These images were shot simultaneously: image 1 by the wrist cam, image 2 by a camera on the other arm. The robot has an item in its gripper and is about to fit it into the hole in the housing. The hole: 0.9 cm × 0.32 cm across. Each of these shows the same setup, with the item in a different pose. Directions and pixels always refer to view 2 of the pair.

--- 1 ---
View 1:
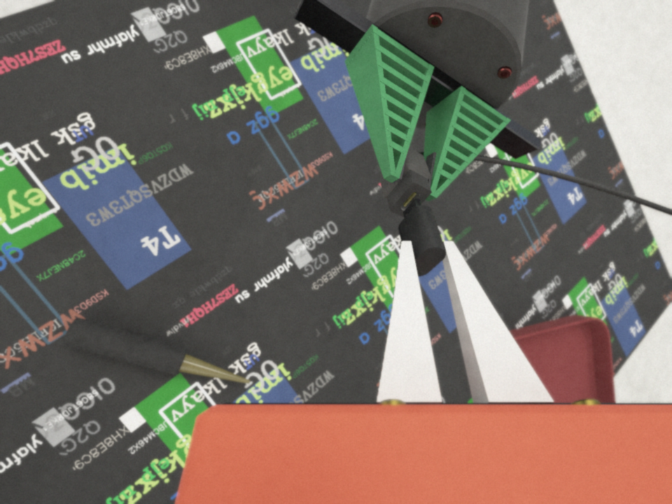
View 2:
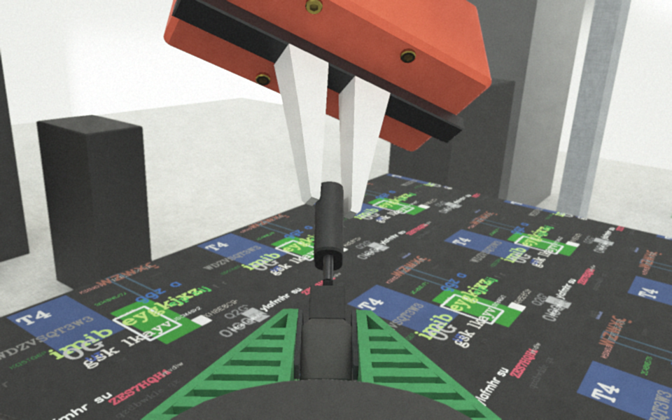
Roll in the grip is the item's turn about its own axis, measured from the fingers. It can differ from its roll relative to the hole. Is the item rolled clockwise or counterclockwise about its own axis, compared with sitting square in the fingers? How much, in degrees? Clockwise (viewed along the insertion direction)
31 deg clockwise
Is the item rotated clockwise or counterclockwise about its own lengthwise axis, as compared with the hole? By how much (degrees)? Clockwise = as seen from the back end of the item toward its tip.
0 deg
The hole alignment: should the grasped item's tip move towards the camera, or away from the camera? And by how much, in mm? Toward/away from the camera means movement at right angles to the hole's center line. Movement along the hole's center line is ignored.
0.1 mm towards
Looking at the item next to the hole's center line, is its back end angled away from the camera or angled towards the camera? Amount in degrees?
0 deg
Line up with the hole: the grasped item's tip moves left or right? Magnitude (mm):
0.0 mm
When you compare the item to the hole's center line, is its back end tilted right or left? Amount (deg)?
0 deg

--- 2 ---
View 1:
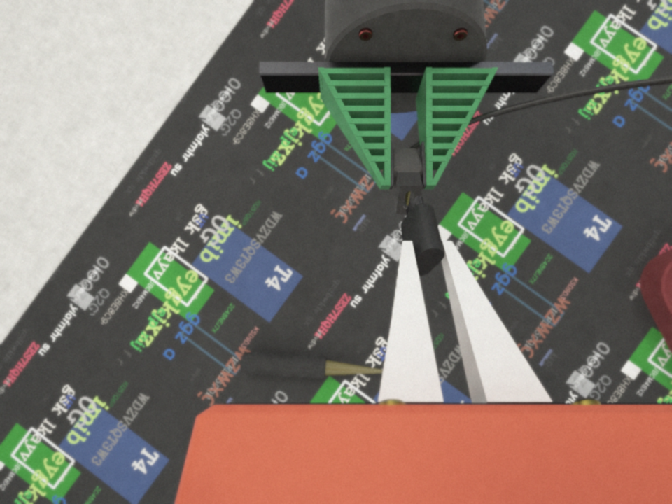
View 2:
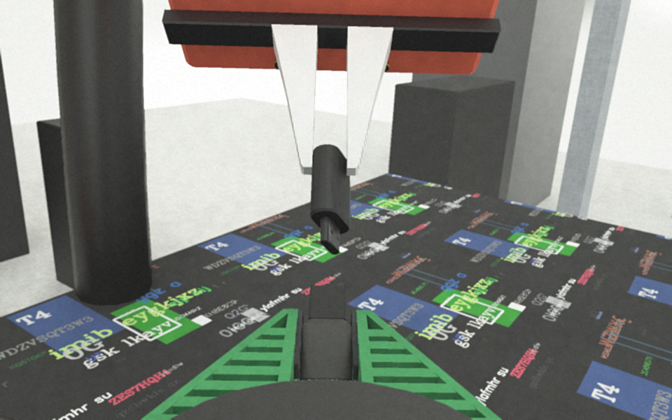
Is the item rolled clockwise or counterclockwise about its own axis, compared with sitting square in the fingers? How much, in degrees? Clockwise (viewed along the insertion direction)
24 deg clockwise
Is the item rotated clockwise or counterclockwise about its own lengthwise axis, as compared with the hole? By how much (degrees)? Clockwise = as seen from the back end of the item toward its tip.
24 deg clockwise
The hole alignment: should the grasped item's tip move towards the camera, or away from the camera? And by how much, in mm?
6.9 mm away
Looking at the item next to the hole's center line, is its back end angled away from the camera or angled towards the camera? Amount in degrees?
0 deg
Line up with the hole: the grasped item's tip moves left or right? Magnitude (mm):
0.4 mm left
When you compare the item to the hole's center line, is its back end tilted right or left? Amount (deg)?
0 deg
